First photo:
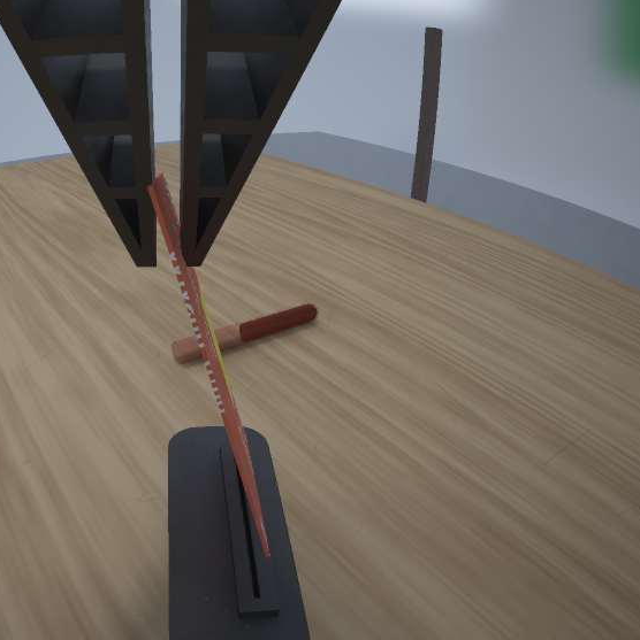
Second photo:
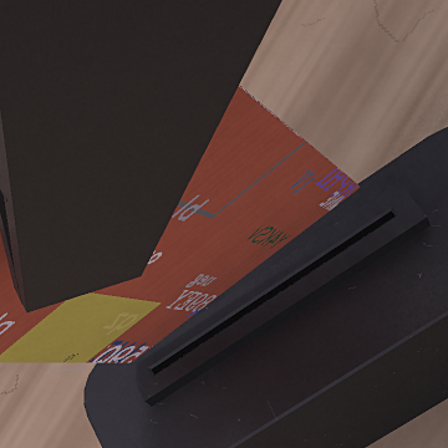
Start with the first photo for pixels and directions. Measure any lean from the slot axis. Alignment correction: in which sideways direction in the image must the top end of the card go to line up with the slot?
Right

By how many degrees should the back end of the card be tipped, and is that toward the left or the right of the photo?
19°, toward the right.

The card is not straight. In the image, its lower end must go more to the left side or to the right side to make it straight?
left

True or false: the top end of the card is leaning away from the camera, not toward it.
True

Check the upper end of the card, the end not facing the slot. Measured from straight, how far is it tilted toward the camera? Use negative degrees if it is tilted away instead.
-6°

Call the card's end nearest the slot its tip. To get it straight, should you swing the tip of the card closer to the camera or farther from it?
farther

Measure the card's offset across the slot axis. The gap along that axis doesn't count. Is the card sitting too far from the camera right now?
Yes

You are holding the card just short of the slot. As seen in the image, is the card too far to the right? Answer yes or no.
Yes

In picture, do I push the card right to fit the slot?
No

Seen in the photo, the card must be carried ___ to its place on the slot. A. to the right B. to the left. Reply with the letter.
B
